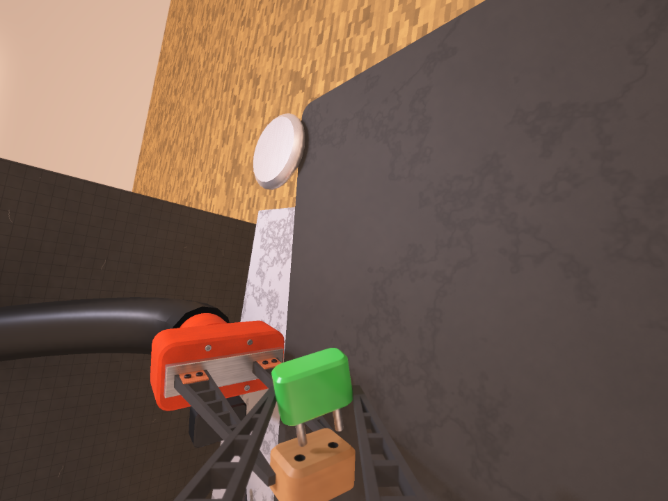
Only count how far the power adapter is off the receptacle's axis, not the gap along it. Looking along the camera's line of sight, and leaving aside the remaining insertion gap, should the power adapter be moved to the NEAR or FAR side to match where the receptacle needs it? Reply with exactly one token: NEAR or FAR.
NEAR
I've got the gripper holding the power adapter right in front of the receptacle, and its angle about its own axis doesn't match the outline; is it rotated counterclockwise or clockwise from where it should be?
It's rotated 14.4° clockwise from where it should be.
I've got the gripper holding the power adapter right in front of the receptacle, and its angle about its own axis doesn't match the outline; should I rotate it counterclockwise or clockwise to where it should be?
Rotate it 14.4° counterclockwise.
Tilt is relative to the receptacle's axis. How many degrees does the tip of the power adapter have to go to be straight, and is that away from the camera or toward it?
9.6°, toward the camera
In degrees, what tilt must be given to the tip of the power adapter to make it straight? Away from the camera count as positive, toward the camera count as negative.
-9.6°
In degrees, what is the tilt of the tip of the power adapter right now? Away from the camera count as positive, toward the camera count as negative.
+9.6°
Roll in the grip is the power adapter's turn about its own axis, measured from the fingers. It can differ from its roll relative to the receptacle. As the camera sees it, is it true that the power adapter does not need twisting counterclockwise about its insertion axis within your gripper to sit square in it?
Yes
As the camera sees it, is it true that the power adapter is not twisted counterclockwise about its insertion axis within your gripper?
No
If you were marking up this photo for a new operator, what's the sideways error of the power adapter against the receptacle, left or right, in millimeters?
Right, 2.0 mm
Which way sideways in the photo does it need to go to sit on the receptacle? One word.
left
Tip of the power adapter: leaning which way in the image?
Right
